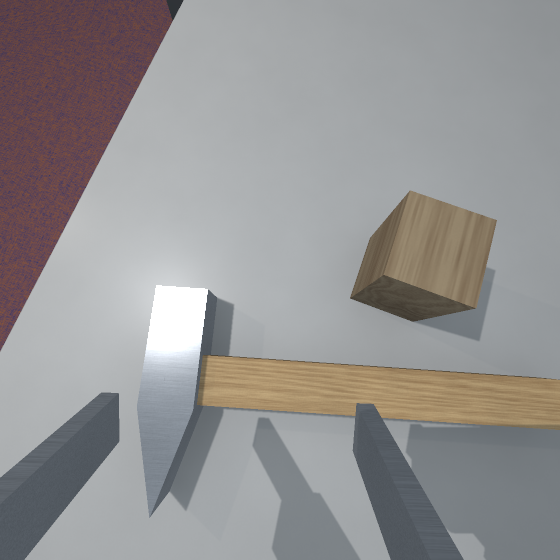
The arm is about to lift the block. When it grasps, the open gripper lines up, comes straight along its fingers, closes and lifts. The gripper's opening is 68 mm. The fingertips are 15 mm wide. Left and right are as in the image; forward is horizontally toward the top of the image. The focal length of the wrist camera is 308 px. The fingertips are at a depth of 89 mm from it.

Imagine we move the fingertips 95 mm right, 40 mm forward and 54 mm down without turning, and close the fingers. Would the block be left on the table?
Yes

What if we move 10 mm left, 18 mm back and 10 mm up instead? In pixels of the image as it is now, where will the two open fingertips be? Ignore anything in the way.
(50, 503) and (328, 514)
